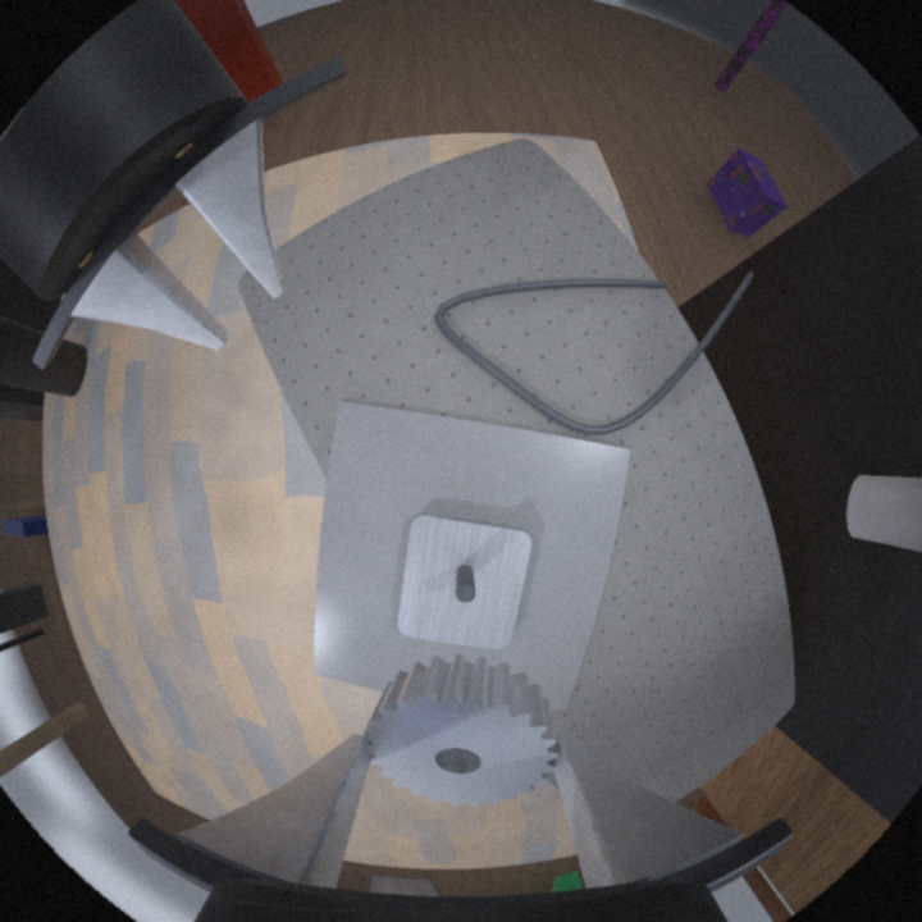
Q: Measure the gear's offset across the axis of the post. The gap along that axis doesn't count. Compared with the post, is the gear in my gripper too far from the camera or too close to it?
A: It's too far from the camera.
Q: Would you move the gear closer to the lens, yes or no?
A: Yes
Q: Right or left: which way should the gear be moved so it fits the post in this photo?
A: right
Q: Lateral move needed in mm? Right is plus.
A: 1.4 mm
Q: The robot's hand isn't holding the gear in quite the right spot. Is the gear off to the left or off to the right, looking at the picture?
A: It's off to the left.
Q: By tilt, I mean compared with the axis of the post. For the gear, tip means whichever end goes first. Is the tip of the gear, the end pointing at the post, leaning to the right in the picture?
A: Yes
